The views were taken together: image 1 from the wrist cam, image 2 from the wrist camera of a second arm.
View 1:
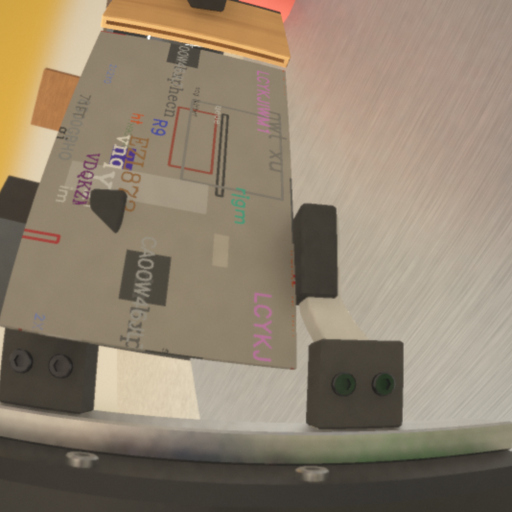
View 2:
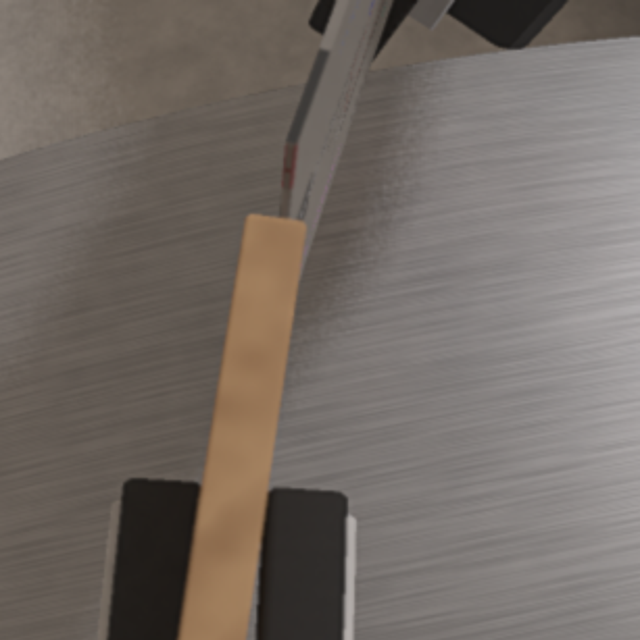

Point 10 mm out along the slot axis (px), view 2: [281, 249]
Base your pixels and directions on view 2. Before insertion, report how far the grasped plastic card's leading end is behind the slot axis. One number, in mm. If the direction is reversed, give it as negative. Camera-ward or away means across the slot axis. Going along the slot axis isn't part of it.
-0.2
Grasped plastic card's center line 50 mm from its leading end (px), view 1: [171, 185]
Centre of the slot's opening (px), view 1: [196, 39]
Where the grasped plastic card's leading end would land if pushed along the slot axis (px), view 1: [195, 39]
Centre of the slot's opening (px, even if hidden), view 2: [266, 341]
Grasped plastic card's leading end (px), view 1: [194, 49]
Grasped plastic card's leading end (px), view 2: [277, 279]
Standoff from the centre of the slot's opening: 6.6 mm
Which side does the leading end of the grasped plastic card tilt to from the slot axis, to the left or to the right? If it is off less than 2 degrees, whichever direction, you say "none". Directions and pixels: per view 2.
Left
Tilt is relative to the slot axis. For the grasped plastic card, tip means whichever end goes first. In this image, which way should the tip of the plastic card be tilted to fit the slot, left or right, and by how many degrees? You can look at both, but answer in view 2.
Right, 9 degrees
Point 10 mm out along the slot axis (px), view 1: [193, 54]
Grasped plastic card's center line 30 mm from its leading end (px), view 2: [356, 47]
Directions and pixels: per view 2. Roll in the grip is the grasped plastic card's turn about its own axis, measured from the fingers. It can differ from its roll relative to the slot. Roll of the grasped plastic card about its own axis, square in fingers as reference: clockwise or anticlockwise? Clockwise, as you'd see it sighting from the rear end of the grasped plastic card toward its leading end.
Clockwise
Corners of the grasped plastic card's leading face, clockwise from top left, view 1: [105, 31], [280, 69], [279, 71], [105, 33]
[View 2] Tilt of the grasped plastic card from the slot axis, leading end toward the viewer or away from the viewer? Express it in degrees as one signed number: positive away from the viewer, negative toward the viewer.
0
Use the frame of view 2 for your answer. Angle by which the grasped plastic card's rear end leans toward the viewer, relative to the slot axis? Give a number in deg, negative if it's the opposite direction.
0
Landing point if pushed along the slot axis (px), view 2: [268, 341]
